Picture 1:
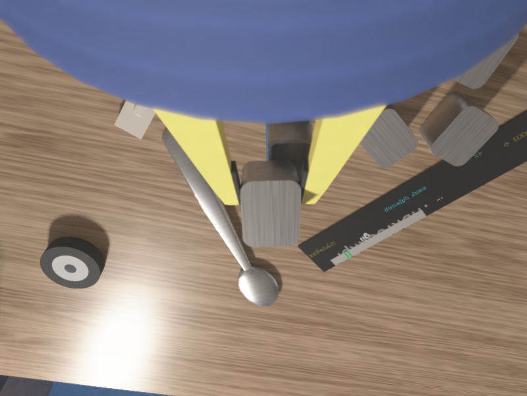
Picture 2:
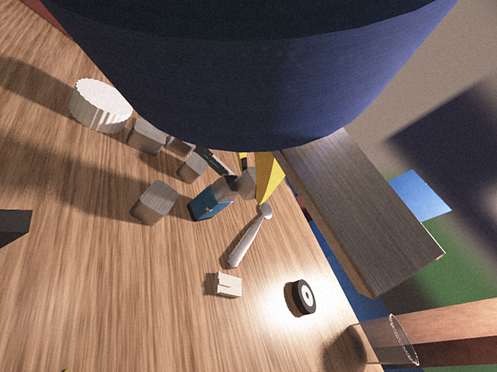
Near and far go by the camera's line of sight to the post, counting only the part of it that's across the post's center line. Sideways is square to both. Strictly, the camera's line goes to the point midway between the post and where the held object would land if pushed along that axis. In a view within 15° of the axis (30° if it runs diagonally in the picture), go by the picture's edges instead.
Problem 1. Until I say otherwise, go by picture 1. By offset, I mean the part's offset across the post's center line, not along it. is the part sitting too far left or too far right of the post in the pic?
too far left
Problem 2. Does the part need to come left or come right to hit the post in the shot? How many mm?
Right, 9.6 mm
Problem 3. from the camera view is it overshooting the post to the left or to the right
to the left
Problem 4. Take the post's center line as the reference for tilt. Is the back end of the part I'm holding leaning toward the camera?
Yes.
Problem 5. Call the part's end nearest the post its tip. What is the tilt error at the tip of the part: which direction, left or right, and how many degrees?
Left, 2°
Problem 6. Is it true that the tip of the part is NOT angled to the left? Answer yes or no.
no
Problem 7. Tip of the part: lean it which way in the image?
Right
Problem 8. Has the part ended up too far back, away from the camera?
Yes
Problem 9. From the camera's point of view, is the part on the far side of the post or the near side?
The far side
